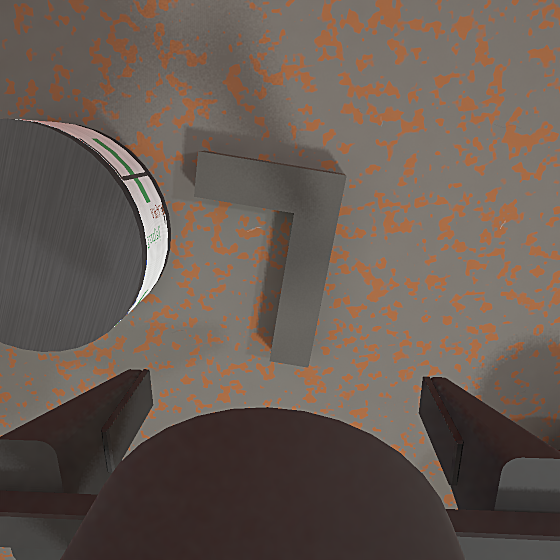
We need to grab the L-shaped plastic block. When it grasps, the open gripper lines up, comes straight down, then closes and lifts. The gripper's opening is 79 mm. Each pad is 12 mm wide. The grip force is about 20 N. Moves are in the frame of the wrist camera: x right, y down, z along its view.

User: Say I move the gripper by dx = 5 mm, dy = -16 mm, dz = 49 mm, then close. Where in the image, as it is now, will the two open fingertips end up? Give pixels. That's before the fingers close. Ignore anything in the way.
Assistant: (199, 319) and (393, 323)

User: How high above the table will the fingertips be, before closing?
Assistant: 18 mm

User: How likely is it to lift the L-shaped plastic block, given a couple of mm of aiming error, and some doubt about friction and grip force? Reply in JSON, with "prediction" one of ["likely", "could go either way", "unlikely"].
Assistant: {"prediction": "unlikely"}

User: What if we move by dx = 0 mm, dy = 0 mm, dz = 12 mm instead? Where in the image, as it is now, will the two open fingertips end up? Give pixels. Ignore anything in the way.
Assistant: (163, 377) and (407, 384)

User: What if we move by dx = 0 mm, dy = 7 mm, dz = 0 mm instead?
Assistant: (152, 411) and (420, 419)

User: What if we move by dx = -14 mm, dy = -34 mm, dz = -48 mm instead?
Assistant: (2, 269) and (432, 274)

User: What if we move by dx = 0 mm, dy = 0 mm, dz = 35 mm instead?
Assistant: (179, 364) and (389, 369)

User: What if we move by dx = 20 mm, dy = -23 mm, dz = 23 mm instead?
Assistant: (228, 304) and (457, 308)

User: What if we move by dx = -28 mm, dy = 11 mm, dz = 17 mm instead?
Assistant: (84, 406) and (319, 413)

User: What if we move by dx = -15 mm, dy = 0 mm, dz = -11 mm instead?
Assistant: (84, 396) and (375, 405)
